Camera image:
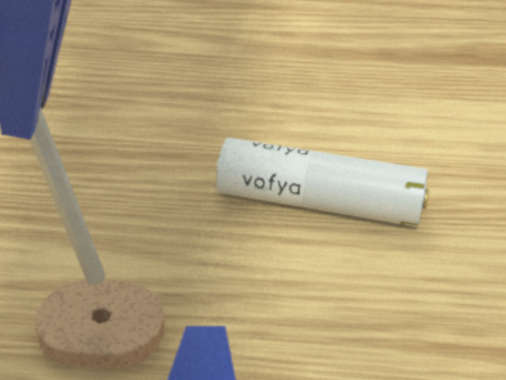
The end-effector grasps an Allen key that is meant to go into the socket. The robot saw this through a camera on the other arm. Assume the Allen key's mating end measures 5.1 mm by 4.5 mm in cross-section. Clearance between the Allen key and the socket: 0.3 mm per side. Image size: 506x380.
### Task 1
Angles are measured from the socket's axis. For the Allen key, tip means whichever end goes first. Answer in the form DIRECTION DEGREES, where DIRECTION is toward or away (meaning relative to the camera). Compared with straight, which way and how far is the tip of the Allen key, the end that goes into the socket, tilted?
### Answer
toward 4
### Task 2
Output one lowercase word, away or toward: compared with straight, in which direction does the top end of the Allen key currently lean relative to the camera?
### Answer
away
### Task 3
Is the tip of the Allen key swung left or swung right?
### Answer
It's swung right.
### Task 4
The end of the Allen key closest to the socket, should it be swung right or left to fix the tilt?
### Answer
It should be swung left.
